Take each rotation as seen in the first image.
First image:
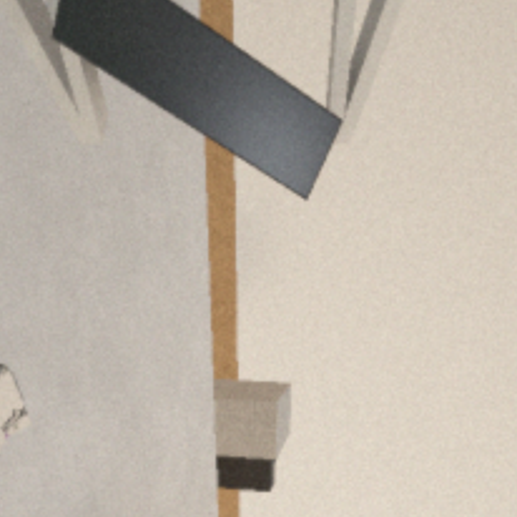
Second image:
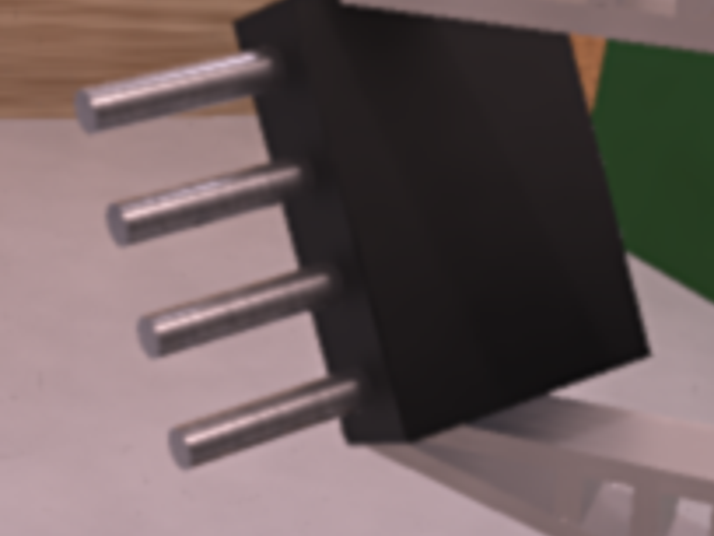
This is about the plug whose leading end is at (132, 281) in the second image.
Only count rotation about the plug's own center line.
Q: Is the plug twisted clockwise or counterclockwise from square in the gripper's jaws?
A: Clockwise
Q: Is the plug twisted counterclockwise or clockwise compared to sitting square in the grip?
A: Clockwise
